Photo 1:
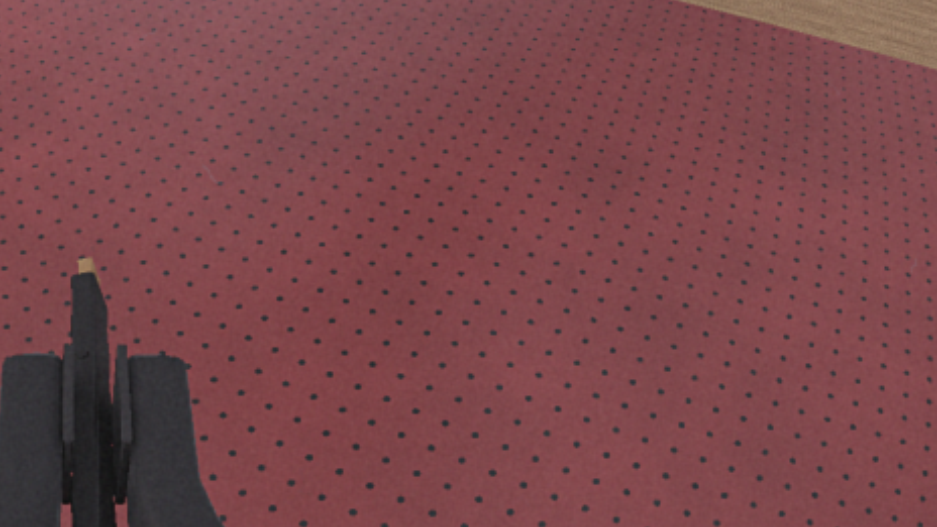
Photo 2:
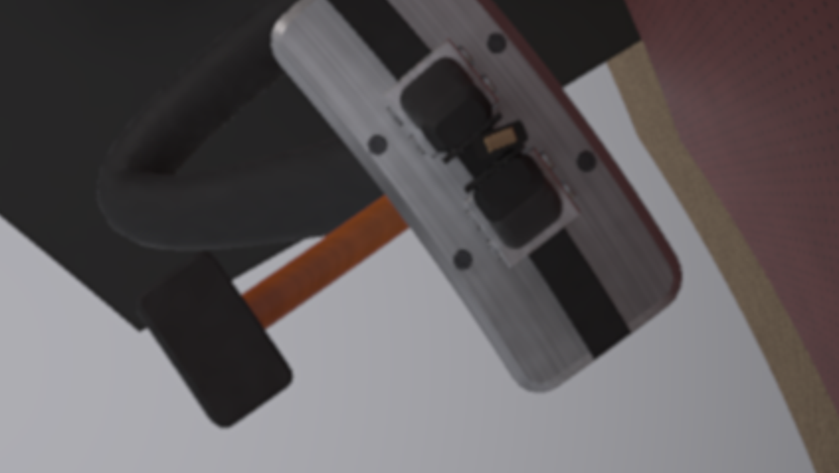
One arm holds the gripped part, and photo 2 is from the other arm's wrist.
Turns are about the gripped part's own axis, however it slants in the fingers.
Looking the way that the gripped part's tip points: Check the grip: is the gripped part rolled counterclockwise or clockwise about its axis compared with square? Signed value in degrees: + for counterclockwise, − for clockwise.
17

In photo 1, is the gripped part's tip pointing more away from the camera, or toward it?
Away
